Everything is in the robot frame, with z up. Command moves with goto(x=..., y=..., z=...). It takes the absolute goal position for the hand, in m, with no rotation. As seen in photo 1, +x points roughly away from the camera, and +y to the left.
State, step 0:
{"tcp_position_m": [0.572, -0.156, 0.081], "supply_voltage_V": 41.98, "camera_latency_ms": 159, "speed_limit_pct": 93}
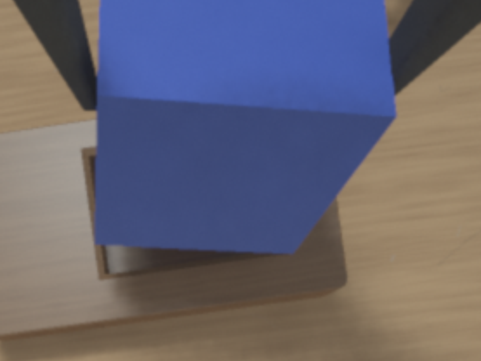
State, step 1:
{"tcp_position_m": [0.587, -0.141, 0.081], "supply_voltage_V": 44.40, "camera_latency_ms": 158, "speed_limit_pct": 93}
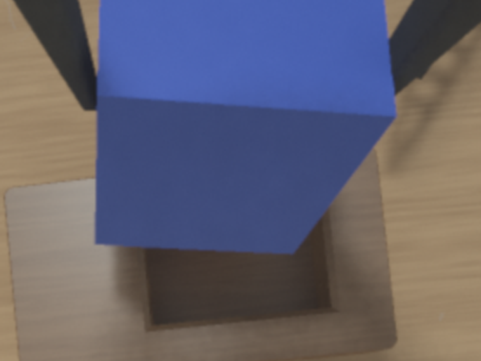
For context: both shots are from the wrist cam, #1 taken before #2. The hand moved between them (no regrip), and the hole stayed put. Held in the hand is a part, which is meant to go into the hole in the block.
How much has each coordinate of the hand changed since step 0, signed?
[0.015, 0.015, 0.000]
